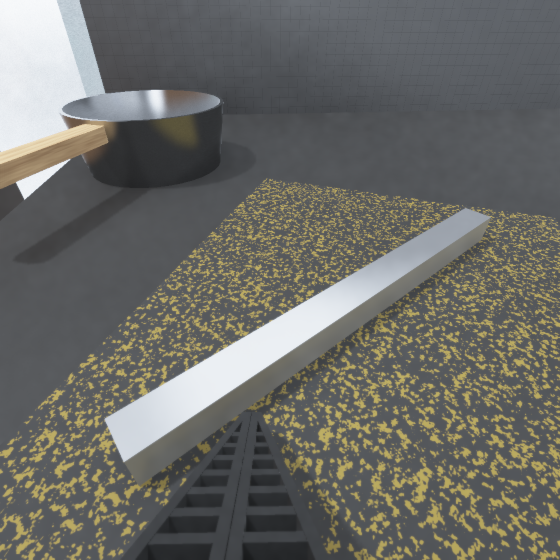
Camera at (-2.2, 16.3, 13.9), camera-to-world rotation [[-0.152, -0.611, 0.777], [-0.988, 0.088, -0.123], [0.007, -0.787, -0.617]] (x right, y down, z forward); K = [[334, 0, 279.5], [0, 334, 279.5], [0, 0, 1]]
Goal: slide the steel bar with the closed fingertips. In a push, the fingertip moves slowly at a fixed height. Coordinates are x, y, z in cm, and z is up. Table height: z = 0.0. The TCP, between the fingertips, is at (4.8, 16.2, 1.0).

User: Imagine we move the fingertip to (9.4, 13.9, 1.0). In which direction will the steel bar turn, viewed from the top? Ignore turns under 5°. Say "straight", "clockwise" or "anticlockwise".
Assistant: clockwise
